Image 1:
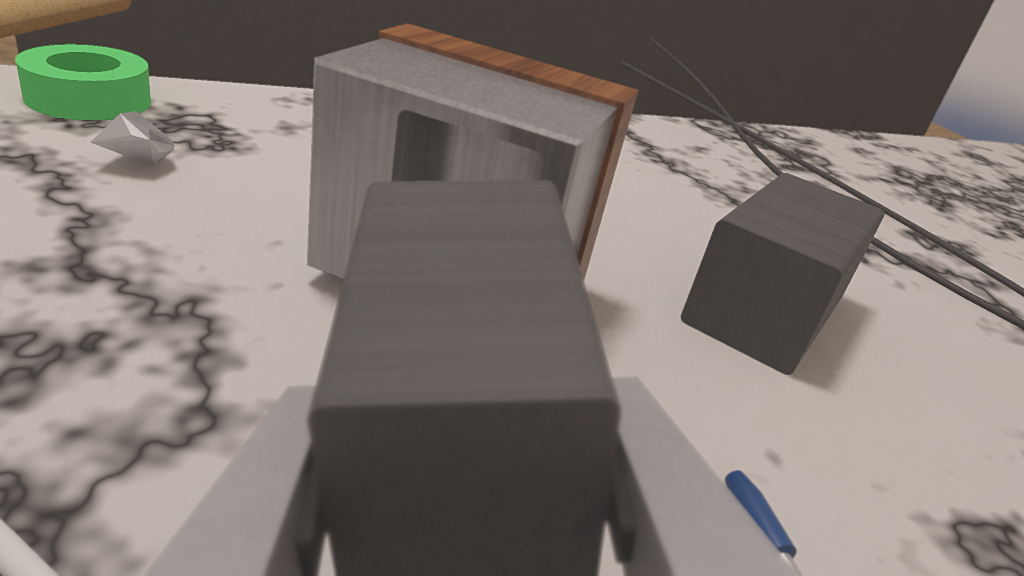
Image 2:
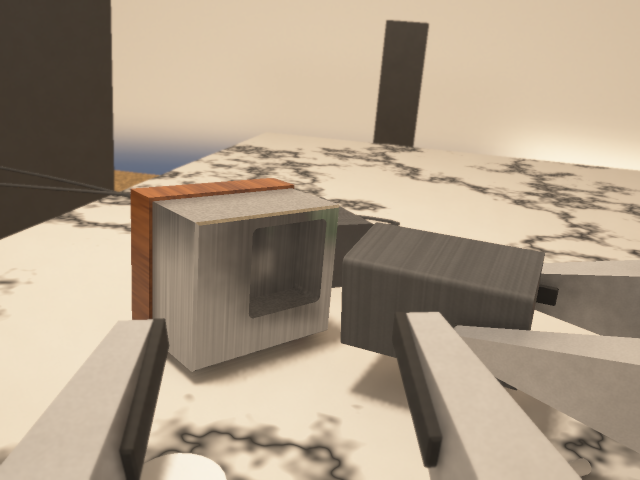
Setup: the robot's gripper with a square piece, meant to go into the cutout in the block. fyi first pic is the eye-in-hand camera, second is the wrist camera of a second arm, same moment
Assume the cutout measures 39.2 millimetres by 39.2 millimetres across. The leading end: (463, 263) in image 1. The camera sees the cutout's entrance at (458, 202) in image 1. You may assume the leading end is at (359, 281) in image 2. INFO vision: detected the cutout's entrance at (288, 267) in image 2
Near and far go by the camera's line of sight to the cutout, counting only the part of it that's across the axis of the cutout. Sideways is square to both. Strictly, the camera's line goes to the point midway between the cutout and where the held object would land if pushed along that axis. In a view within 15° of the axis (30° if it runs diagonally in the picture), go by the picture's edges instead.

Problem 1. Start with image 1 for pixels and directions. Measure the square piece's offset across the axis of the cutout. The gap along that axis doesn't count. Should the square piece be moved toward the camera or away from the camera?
away from the camera

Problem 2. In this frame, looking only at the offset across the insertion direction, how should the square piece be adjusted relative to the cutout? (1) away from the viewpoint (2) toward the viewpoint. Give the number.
1

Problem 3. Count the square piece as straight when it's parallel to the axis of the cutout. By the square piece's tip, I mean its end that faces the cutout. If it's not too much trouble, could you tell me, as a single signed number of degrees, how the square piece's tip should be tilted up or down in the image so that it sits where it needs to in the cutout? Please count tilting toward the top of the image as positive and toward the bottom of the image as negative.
-20.2°

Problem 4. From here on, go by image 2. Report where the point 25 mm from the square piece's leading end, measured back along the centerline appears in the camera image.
(419, 294)

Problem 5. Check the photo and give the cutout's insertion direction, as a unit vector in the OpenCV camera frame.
[-0.65, -0.27, 0.71]

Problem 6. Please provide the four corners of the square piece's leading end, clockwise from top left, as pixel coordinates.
(377, 220), (373, 299), (340, 345), (342, 258)

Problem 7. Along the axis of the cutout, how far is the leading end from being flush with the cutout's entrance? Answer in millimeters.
29 mm

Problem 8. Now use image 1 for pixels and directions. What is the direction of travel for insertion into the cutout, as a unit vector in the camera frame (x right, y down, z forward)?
[0.35, -0.44, 0.83]

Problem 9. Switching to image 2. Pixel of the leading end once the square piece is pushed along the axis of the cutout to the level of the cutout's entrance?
(314, 260)

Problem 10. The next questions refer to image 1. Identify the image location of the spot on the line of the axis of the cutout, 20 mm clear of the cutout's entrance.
(422, 232)

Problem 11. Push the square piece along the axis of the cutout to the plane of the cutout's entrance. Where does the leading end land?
(510, 217)

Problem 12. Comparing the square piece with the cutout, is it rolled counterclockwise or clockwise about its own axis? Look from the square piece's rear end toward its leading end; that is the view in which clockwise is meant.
counterclockwise

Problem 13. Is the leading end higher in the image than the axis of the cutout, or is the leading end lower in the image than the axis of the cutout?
lower

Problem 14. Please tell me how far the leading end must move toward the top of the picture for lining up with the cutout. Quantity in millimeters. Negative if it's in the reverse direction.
+11

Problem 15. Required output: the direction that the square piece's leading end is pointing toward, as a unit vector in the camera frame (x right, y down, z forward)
[-0.07, -0.53, 0.84]

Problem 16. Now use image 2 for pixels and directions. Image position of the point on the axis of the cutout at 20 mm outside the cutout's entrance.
(319, 282)

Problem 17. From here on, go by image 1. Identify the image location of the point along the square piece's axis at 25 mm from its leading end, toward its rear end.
(465, 330)

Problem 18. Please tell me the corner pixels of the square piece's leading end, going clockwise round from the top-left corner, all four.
(365, 181), (557, 180), (548, 334), (380, 337)

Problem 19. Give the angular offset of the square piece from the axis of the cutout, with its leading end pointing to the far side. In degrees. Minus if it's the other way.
+14.8

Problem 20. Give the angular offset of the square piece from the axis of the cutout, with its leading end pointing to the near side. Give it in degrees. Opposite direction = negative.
-14.8
